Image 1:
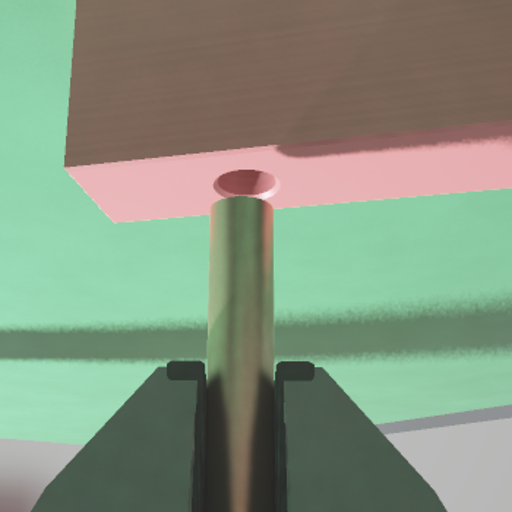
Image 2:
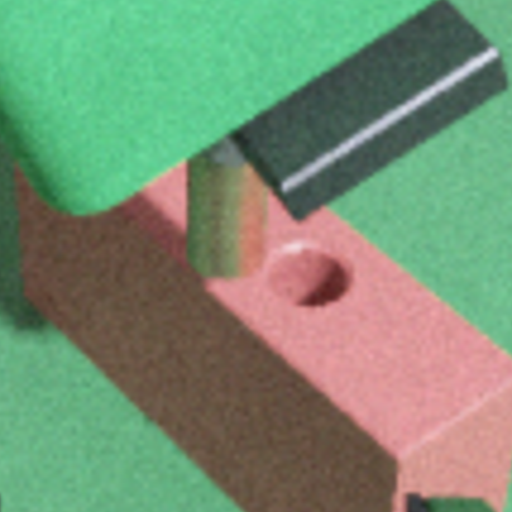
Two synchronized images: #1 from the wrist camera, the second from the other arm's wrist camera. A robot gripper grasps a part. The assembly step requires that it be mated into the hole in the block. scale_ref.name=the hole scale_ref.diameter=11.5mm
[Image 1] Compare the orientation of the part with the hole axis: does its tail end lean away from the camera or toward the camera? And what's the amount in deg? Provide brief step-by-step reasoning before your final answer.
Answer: If it were straight, the part would be seen about 65° from end-on
It's seen about 65° from end-on
Its tail end leans 65 - 65 = 0°
Final answer: 0°
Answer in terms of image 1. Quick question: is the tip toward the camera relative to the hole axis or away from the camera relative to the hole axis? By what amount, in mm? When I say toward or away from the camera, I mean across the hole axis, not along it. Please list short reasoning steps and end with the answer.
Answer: Image 1: tip at (241, 210), hole at (246, 186)
Image 2: tip at (225, 252), hole at (308, 273)
Let g be the gap along the axis, d the offset away from image 1's camera, and s the offset to the right in image 1
s ≈ -0.9 mm
In image 1 it looks 4.2 mm out along the axis: 0.89 g + 0.46 d = 4.2
In image 2 it looks -11.6 mm across the axis (right is positive): 0.84 d - 0.54 s = -11.6
Solving: g = 12.2 mm, d = -14.4 mm
Final answer: Toward, 14.4 mm
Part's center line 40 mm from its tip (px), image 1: (240, 441)
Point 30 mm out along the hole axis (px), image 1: (246, 332)
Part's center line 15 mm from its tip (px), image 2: (227, 173)
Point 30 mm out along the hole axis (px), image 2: (318, 120)
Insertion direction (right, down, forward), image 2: [0.01, 0.74, 0.68]
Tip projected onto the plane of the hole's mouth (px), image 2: (224, 311)
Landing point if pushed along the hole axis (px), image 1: (242, 147)
